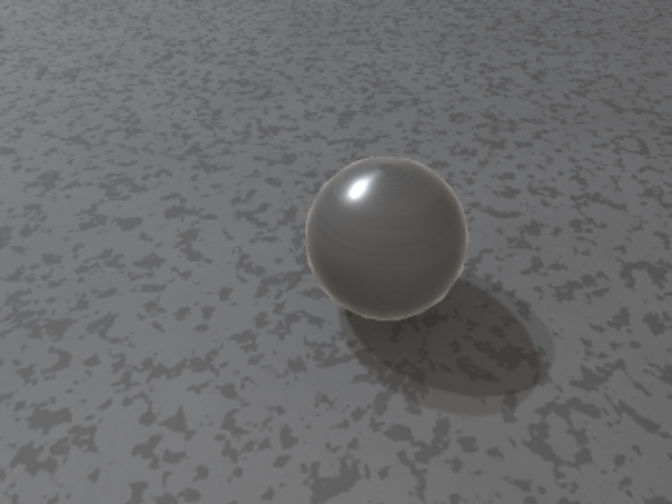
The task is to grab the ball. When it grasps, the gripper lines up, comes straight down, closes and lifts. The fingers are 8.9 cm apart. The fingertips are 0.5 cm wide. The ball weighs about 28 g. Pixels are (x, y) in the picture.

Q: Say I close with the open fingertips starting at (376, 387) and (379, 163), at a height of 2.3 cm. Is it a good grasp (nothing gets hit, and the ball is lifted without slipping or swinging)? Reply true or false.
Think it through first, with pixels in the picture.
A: Way in: clear.
The fingers overlap it by 2.2 cm from their tips.
Width at the pads: 4.4 cm
Once gripped, the pads press on it about 5° from head-on.
Weight: about 28 g
Center of mass: (385, 237), 0.3 cm horizontally from the middle of where it's gripped
The pads can hold that.
Answer: true
